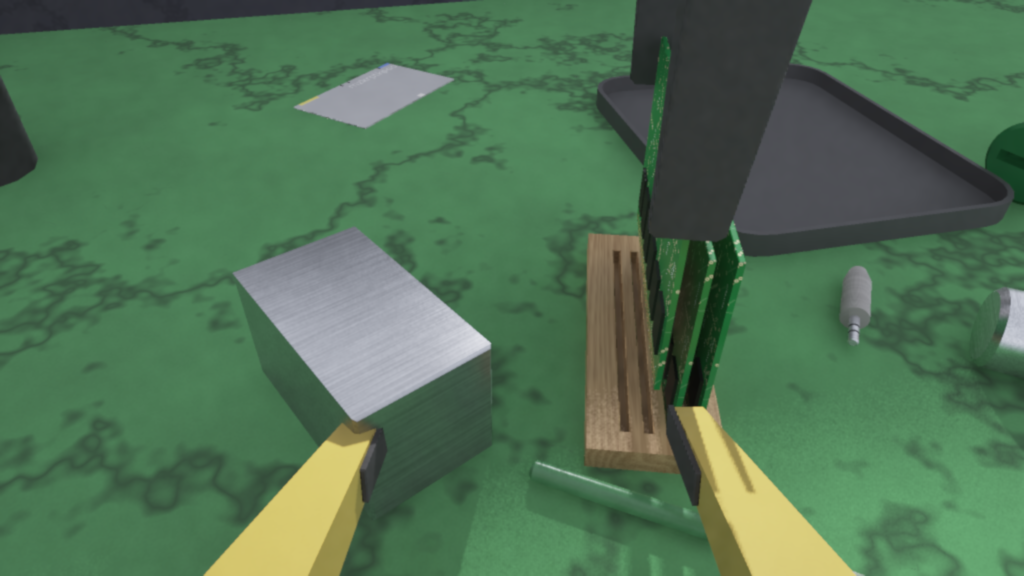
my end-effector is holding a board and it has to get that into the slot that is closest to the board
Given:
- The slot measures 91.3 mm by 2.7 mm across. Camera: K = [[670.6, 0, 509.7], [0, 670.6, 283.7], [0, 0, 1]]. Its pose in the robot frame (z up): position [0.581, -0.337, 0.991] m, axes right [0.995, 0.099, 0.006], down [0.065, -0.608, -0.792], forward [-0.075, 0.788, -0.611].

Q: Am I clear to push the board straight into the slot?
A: Yes. It's lined up and straight, so push it straight in.
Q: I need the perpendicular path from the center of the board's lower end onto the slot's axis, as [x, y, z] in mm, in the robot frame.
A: [0.1, 0.0, 0.0]
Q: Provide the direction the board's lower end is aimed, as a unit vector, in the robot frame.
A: [0.00, -0.01, -1.00]
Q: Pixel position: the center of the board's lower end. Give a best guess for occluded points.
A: (646, 289)
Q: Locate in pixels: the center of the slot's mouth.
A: (640, 327)
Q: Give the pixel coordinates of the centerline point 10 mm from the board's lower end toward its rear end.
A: (650, 264)
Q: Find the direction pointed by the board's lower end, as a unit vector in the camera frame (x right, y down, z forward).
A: [0.00, 0.80, 0.61]
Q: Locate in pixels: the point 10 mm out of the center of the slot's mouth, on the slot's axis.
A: (644, 304)
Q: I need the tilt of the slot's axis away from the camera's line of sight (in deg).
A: 49.6°
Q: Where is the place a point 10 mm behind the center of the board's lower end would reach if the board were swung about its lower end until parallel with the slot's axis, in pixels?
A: (650, 264)
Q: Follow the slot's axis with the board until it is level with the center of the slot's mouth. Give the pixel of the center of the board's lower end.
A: (639, 327)
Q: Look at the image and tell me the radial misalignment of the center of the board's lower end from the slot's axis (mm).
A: 0.1 mm
